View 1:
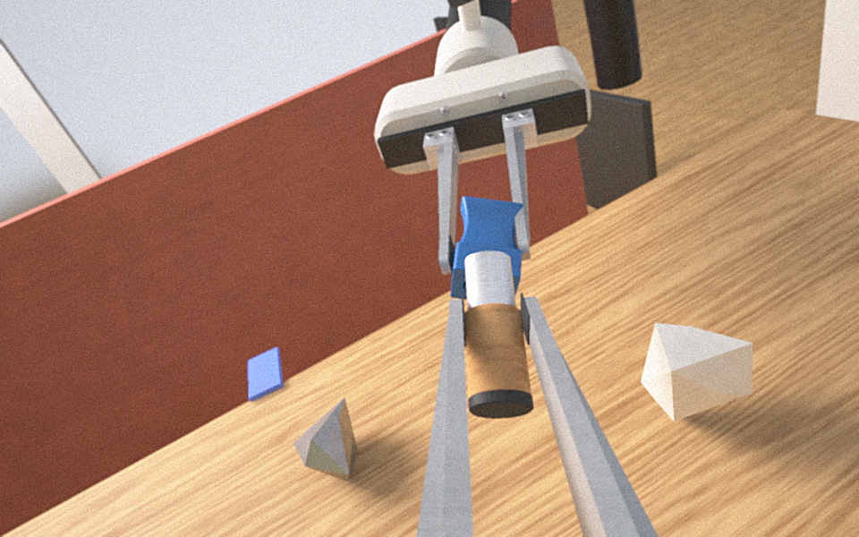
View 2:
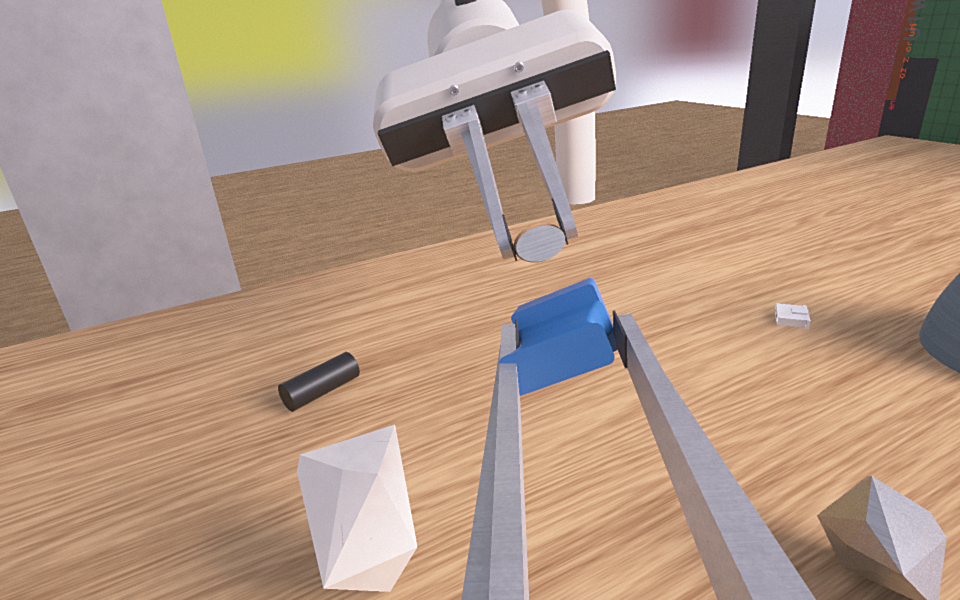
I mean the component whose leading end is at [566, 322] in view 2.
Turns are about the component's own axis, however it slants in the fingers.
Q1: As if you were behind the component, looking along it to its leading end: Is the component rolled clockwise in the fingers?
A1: No
